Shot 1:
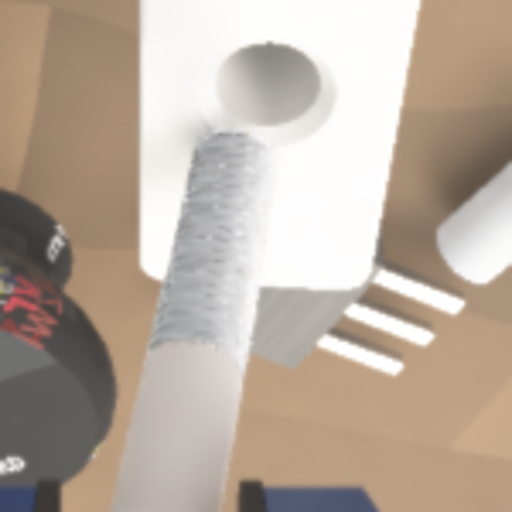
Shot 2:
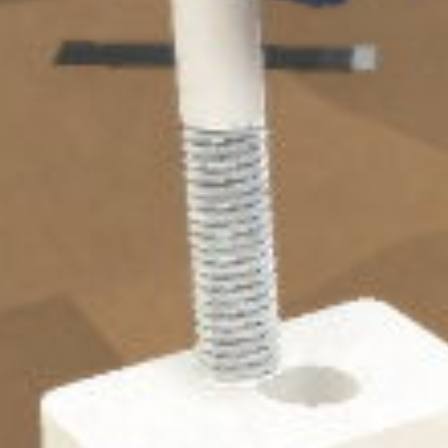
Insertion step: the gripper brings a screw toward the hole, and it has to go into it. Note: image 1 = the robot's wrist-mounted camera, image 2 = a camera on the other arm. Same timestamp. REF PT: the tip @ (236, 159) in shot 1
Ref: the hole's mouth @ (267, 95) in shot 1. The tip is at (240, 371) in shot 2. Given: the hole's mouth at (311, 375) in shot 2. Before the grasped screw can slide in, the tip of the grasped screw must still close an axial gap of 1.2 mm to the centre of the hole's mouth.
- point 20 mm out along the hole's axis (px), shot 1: (264, 261)
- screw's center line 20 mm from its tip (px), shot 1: (203, 324)
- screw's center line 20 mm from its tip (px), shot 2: (226, 169)
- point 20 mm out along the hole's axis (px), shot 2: (311, 180)
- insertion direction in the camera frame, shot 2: [0.00, 0.94, 0.34]
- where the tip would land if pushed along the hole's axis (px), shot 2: (240, 382)
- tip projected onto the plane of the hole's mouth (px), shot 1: (236, 150)
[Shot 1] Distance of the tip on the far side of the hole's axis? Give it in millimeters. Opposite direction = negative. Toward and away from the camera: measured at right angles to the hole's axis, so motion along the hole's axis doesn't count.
+6.3
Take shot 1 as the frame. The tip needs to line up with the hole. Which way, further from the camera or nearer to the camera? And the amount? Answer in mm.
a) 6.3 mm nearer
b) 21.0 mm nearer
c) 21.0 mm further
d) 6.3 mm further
a
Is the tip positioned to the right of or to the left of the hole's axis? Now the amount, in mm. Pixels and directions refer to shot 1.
left, 2.5 mm
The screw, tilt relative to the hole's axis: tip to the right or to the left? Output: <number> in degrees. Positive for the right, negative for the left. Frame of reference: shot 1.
+6
